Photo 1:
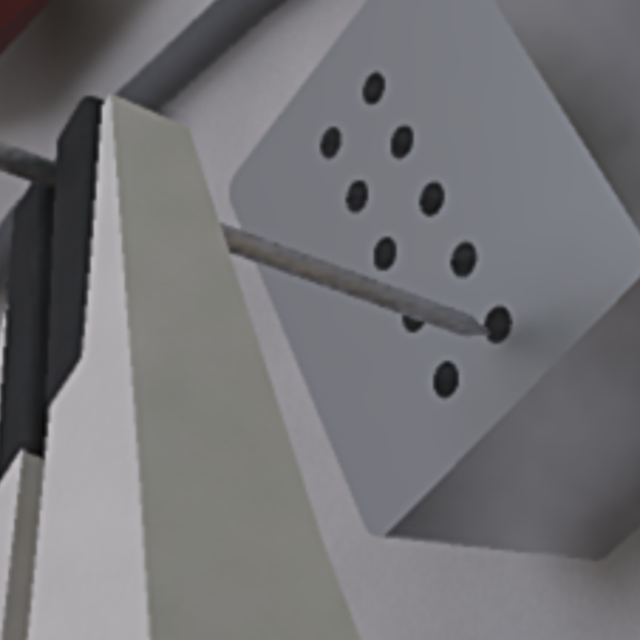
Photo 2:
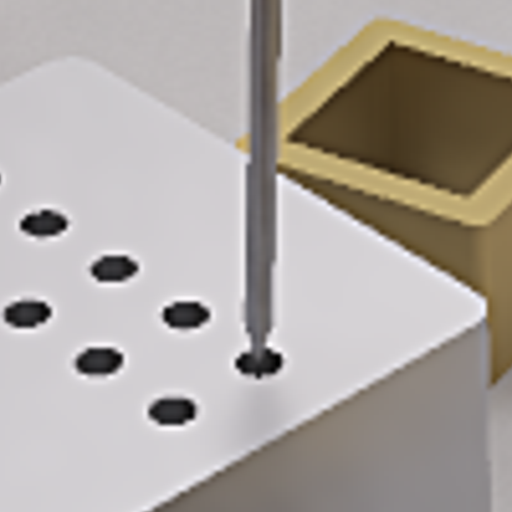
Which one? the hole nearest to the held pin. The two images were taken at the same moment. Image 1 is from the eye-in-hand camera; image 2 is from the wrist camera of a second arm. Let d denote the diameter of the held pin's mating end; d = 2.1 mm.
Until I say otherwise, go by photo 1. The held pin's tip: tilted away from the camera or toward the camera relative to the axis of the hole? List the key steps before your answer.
If it were straight, the held pin would be seen about 46° from end-on
It's seen about 43° from end-on
Its tail end leans 46 - 43 = 3° toward the camera, so its tip points away from the camera
Answer: Away
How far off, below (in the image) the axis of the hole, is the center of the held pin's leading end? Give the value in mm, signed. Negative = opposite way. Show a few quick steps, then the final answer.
Tip at (489, 333), hole at (497, 324)
Gap along the axis ≈ 0.9 mm
Pushed straight in, it lands at (496, 335)
Its miss has a component of 10.4 px down in the image
Scale that way ≈ 10.72 px/mm
Offset = 10.4 / 10.72 = 1.0 mm
Answer: 1.0
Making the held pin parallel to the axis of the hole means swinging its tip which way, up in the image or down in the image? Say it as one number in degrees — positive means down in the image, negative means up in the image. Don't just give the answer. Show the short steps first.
Tip at (489, 333)
50 mm back along its center line: (62, 178)
If it were straight, that would be at (22, 243)
The difference has a component of 70.8 px up in the image
At about 12.82 px/mm, that's 70.8 / 12.82 = 5.5 mm
Its tail end leans asin(5.5 / 50) = 6° that way, so its tip points down in the image
Answer: -6
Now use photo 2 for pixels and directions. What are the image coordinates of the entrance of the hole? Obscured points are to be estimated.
(259, 362)
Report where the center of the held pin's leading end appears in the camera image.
(258, 360)
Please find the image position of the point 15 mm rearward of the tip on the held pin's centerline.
(262, 174)
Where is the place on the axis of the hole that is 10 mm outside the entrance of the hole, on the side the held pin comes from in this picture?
(250, 248)
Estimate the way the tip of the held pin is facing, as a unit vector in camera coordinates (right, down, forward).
[-0.11, 0.78, 0.61]
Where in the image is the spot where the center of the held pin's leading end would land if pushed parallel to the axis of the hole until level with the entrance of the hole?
(258, 370)
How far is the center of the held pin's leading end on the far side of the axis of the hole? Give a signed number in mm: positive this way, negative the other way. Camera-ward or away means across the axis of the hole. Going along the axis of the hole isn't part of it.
-1.0
